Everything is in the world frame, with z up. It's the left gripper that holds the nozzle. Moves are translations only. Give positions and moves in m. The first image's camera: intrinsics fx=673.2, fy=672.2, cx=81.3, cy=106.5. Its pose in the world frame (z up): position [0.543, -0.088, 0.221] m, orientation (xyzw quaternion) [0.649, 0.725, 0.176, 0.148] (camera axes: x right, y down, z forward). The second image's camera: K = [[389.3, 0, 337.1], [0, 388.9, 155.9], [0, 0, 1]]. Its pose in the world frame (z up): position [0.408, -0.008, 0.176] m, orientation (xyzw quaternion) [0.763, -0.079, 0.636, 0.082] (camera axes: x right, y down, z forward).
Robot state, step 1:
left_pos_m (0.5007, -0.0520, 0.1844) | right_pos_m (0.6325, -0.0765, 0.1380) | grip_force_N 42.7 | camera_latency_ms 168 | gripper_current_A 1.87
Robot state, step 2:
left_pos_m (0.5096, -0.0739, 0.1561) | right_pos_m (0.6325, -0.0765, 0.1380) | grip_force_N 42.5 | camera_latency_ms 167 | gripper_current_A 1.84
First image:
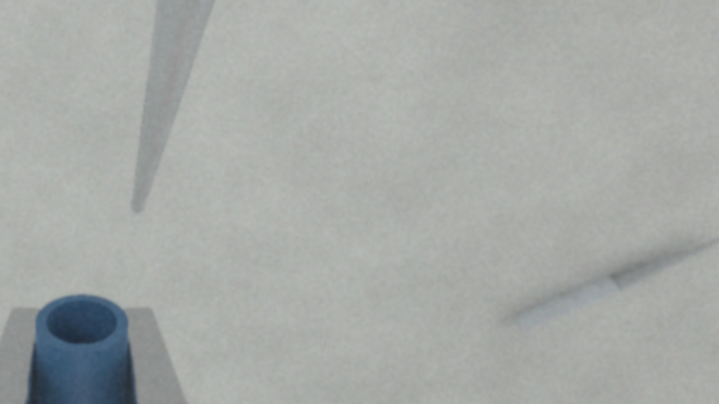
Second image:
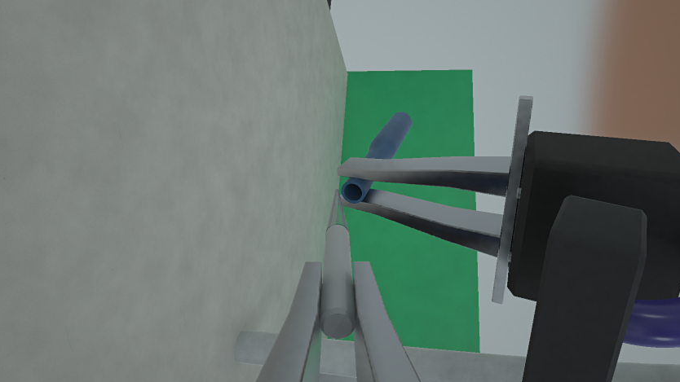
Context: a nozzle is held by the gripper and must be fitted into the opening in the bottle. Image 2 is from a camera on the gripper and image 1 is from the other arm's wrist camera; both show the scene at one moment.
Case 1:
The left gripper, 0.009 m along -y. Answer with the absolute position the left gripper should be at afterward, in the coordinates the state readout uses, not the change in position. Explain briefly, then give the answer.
Now at (0.5096, -0.0739, 0.1561)
Move by (0.0000, -0.0090, 0.0000)
x: 0.5096 + 0.0000 = 0.5096
y: -0.0739 - 0.0090 = -0.0829
z: 0.1561 + 0.0000 = 0.1561
=> (0.5096, -0.0829, 0.1561)
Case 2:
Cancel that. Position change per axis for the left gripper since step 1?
(0.0089, -0.0219, -0.0283)
